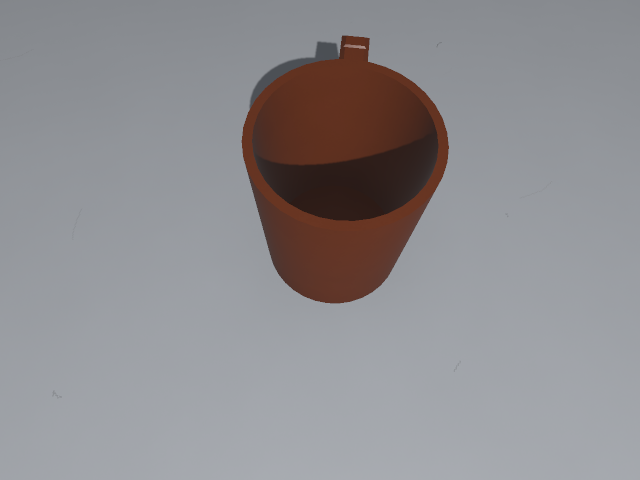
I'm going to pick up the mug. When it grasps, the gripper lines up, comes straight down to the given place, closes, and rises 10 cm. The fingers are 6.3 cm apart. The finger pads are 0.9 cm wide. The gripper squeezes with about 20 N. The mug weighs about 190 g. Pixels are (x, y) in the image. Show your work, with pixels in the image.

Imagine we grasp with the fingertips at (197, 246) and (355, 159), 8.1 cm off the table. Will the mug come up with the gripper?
Way in: clear.
The fingers overlap it by 1.0 cm from their tips.
Width at the pads: 0.3 cm
Once gripped, the pads press on it head-on.
Weight: about 190 g
Center of mass: (338, 193), 3.8 cm horizontally from the middle of where it's gripped
The pads can hold that.
Answer: Yes.
